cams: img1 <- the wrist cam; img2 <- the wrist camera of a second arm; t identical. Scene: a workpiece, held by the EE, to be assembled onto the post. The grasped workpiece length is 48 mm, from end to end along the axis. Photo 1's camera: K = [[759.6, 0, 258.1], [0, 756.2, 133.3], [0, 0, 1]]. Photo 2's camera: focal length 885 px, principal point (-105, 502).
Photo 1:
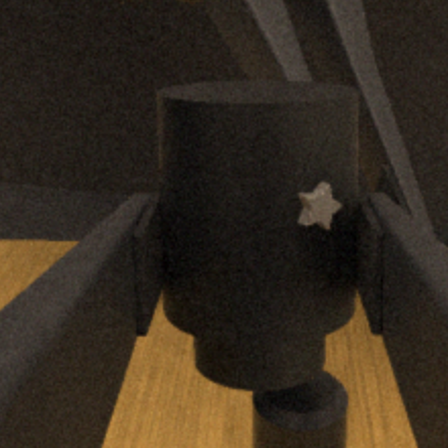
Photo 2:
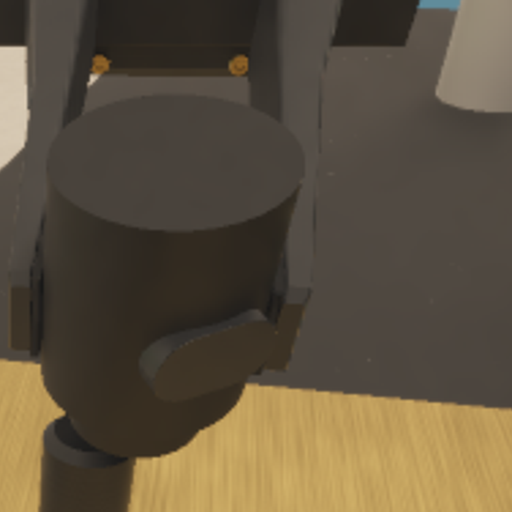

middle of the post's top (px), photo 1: (300, 387)
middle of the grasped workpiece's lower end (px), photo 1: (259, 359)
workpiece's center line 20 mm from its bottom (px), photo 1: (259, 251)
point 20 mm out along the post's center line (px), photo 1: (302, 291)
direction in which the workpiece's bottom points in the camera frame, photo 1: [0.01, 0.99, 0.17]
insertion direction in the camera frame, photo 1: [0.00, 0.93, 0.35]
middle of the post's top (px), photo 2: (90, 430)
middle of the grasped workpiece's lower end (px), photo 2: (134, 410)
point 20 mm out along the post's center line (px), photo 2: (100, 332)
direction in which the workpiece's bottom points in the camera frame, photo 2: [0.10, 0.62, 0.77]
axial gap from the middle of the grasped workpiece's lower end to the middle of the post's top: 6 mm
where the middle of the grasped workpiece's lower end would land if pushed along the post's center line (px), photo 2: (131, 435)
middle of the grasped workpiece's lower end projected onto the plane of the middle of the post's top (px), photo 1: (259, 385)
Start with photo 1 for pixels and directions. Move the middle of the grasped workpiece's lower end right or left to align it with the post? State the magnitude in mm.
right, 7 mm
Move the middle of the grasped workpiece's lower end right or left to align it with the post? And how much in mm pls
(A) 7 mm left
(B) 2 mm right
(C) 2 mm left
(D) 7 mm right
D
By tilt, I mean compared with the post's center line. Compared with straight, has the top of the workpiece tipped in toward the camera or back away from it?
It has tipped 11 degrees back away from the camera.
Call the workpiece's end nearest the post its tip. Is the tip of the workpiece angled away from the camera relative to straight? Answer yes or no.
no
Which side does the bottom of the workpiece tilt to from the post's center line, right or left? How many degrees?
right, 1 degree
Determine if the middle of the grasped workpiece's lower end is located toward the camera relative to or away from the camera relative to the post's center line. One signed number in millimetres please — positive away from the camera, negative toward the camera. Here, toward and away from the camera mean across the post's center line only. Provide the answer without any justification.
0
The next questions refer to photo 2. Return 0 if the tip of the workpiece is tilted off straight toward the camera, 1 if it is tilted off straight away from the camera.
1
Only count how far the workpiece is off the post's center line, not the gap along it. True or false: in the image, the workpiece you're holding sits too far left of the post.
False
